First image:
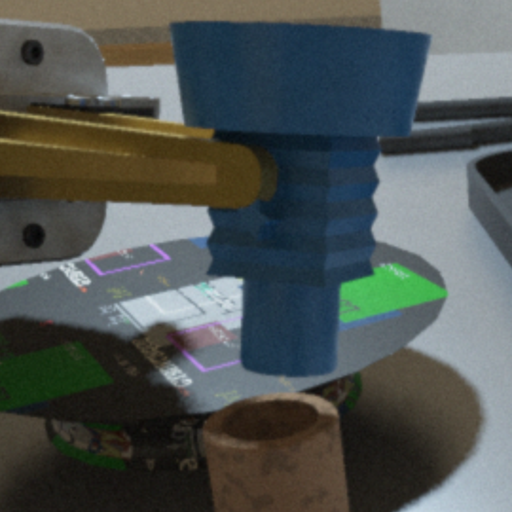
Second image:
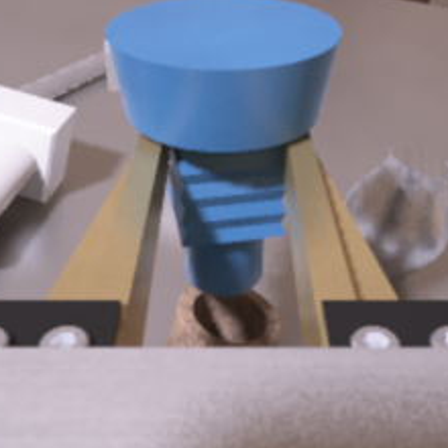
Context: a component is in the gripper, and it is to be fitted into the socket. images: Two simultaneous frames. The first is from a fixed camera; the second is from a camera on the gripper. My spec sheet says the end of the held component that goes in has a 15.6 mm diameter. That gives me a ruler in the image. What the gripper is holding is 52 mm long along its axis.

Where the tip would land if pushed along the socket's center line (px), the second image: [214, 303]
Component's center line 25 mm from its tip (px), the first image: [294, 210]
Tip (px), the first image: [288, 367]
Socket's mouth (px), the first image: [270, 419]
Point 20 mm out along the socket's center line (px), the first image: [254, 303]
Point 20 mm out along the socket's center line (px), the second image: [255, 237]
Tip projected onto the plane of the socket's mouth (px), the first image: [294, 413]
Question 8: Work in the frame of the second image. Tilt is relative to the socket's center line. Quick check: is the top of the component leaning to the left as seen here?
Yes.
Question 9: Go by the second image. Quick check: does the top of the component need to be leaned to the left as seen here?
No.
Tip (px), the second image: [224, 273]
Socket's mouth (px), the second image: [230, 314]
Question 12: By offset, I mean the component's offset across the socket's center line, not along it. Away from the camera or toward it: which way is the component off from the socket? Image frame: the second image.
away
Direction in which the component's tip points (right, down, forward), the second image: [0.00, 0.89, 0.46]
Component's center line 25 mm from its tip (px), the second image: [224, 166]
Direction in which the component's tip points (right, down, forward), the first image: [-0.04, 0.97, 0.24]
